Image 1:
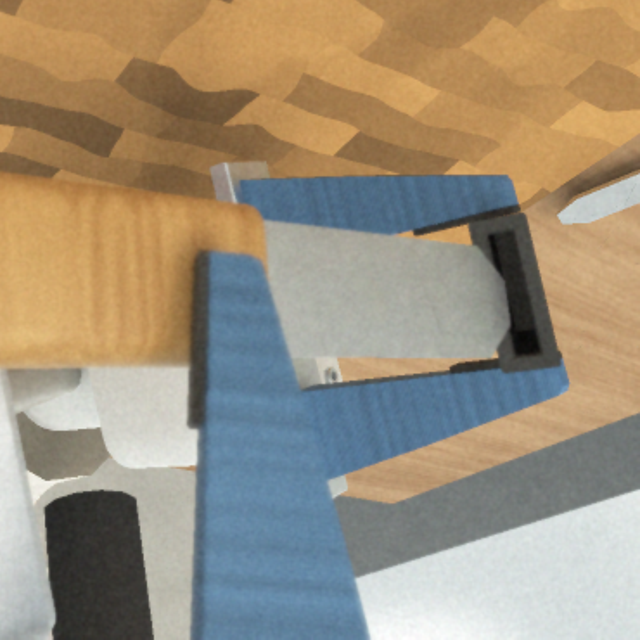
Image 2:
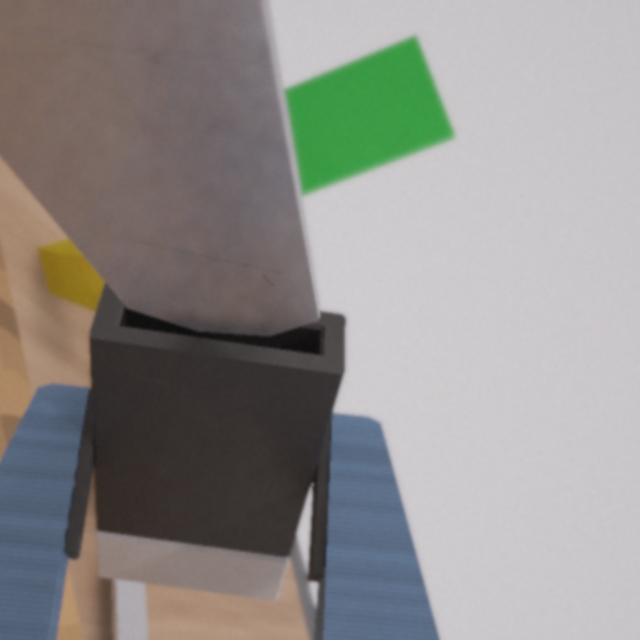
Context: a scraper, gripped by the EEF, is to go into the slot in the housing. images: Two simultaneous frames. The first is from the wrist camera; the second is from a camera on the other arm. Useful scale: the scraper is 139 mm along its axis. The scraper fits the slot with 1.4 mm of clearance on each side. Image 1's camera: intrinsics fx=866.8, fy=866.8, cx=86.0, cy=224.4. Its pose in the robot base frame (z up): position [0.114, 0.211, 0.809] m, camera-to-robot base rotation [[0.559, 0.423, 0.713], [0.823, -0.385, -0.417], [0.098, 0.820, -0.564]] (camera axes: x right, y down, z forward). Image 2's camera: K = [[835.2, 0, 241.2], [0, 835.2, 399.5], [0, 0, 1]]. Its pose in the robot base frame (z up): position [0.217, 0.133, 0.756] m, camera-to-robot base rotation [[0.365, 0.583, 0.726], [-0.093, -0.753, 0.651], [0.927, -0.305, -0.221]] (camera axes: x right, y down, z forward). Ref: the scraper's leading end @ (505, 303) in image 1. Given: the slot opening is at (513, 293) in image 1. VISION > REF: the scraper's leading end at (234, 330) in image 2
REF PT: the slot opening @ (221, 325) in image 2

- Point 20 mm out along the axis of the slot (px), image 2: (240, 179)
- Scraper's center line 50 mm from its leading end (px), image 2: (97, 61)
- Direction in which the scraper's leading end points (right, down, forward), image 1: [0.84, 0.09, 0.53]
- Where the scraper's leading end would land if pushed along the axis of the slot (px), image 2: (233, 337)
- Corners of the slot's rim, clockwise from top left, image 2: (125, 298), (321, 327), (320, 352), (118, 323)
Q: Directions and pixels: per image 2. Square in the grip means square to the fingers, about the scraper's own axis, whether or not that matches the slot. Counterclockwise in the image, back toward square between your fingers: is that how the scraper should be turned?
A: No
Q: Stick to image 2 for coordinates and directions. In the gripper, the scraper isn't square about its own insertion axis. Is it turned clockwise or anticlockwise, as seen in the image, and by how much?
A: anticlockwise, 13°
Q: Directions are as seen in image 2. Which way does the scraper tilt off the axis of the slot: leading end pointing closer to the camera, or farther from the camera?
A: Farther
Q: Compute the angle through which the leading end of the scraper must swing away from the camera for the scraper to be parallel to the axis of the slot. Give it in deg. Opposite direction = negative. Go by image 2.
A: -30
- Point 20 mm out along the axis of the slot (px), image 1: (512, 302)
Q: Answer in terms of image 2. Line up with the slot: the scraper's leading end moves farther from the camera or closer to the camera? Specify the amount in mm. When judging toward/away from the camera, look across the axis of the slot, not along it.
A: Farther, 2 mm
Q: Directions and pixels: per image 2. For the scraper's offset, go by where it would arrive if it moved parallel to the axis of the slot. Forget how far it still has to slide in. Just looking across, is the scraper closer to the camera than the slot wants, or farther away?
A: closer
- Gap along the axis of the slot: 1 mm
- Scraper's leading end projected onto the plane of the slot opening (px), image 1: (505, 302)
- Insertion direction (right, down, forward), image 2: [-0.11, 0.66, 0.75]
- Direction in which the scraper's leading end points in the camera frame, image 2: [0.15, 0.23, 0.96]
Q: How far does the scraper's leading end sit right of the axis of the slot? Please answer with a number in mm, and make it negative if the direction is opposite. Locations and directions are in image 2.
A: 1
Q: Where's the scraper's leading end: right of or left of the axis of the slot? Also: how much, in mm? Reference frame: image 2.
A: Right, 1 mm
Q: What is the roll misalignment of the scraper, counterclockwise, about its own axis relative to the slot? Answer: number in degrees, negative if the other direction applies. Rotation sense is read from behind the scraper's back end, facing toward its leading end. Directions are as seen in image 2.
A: -2
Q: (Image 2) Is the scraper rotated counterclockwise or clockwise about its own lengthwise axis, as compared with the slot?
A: Clockwise
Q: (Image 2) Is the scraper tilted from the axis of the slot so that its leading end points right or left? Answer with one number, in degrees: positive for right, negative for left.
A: 12
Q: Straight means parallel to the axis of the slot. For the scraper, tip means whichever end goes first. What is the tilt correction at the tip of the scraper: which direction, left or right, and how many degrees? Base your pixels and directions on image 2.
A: Left, 12°
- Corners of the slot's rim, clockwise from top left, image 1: (487, 235), (511, 230), (540, 353), (515, 356)
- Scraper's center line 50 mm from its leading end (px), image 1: (320, 291)
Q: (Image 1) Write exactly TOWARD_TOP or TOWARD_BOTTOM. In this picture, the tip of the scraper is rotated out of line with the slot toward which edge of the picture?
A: TOWARD_BOTTOM
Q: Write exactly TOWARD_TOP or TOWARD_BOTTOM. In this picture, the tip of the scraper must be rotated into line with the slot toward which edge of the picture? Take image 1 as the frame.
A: TOWARD_TOP
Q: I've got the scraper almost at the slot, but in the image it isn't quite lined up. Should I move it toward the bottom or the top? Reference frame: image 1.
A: top
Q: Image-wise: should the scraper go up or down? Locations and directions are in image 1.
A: Up
